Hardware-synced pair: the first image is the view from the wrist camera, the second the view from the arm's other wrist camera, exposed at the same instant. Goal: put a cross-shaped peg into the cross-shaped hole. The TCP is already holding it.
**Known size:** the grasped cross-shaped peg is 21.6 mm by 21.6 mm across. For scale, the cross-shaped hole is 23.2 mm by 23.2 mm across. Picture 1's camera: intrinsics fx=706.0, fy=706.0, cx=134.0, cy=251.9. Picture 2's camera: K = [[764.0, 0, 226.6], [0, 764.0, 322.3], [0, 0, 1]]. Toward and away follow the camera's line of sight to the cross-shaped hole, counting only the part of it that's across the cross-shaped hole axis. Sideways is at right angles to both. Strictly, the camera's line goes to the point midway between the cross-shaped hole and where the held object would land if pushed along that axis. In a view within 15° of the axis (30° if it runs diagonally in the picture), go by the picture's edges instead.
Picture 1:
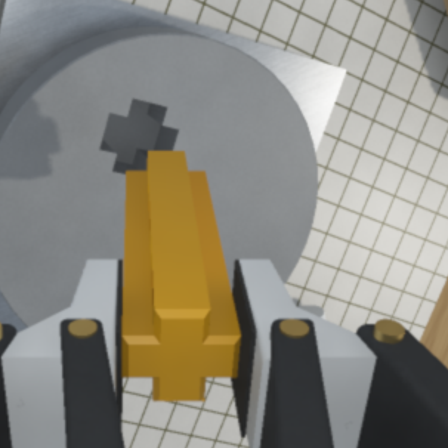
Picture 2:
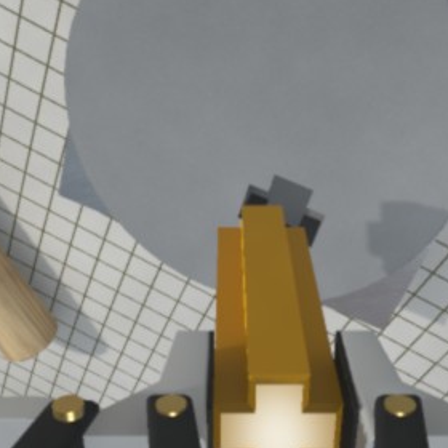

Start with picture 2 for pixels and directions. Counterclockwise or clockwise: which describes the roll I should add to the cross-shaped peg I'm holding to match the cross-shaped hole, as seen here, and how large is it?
Clockwise, 18°.
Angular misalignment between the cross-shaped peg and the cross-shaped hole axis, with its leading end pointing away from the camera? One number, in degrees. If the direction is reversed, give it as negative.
12
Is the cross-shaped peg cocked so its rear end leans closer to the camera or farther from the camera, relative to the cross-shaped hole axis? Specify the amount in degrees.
Closer, 12°
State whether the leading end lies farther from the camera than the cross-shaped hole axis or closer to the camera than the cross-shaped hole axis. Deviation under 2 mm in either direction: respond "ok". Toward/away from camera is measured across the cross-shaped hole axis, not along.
Closer
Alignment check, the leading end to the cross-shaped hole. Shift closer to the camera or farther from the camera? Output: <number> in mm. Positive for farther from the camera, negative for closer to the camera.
6
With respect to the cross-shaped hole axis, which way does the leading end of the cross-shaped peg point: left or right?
Left
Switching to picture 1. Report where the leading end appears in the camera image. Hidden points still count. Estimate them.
[165, 185]
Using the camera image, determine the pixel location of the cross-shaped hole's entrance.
[139, 139]
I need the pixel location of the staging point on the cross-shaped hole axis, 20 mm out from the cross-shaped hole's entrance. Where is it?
[159, 156]
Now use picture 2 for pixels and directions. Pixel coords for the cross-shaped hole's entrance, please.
[280, 216]
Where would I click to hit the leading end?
[260, 243]
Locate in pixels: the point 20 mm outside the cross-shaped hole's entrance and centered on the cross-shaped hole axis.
[264, 251]
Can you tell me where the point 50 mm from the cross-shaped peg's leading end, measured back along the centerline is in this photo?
[269, 347]
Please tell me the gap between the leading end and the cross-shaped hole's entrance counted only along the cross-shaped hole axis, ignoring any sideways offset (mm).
27 mm
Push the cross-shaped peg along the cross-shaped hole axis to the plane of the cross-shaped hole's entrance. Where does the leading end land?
[283, 196]
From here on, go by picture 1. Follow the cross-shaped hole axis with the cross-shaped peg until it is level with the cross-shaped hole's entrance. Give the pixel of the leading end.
[138, 159]
